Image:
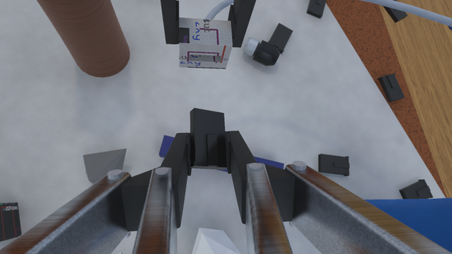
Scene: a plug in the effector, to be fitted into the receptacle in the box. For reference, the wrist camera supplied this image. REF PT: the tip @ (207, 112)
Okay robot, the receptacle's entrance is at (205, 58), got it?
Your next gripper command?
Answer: Roll the plug 21.7° counterclockwise, as seen from its tail end. Then push it straight in.
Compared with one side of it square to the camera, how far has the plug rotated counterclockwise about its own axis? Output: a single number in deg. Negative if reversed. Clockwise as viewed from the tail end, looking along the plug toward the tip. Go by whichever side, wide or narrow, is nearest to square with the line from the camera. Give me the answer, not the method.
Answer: -28.0
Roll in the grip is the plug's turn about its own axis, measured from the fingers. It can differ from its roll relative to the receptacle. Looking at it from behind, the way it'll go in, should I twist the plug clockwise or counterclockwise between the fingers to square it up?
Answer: counterclockwise
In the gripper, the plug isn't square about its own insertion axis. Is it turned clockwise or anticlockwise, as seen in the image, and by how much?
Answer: clockwise, 28.0°
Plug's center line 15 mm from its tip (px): (208, 139)
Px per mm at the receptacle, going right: 1.8
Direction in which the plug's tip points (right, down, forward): [-0.06, -0.94, 0.33]
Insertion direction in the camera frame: [-0.06, -0.94, 0.33]
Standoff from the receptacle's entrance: 33.2 mm
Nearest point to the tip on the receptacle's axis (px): (207, 111)
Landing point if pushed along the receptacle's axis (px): (205, 58)
